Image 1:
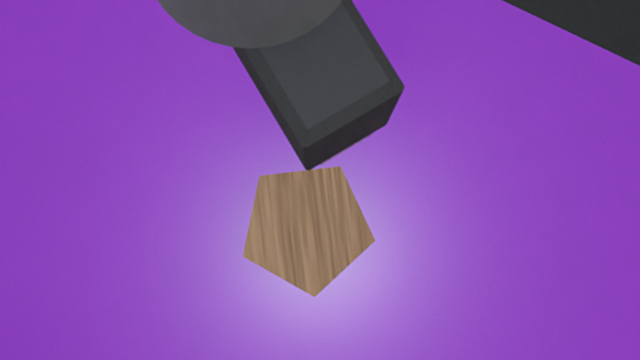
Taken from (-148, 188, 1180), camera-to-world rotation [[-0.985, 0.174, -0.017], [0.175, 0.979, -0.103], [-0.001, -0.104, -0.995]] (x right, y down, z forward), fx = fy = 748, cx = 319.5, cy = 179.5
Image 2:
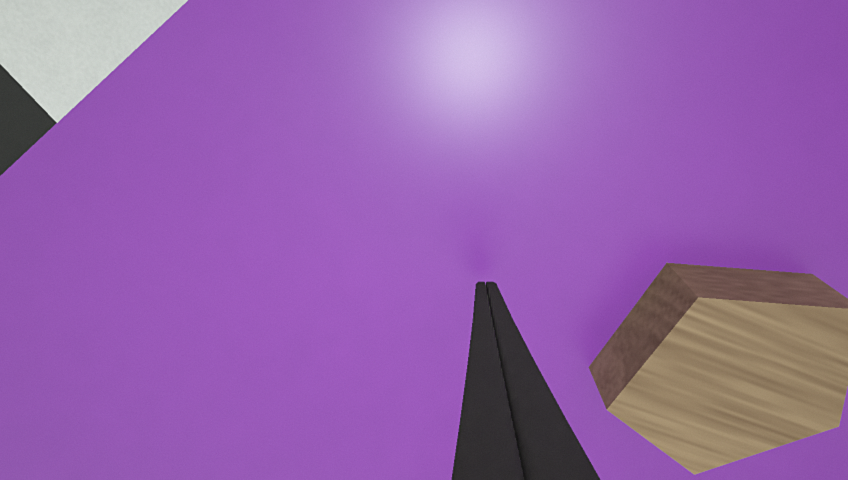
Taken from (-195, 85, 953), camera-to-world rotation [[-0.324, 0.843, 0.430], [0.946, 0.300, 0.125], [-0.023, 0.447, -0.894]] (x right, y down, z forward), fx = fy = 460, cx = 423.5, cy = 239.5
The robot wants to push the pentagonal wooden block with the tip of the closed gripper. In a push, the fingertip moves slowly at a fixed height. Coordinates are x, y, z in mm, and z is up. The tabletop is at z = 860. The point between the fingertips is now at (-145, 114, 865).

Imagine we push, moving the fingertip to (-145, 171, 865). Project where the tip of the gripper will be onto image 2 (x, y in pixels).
(701, 357)

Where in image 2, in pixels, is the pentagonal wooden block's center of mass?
(720, 367)

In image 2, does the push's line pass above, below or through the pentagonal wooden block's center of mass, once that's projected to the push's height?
Through it

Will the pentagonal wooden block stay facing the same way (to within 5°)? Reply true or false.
true
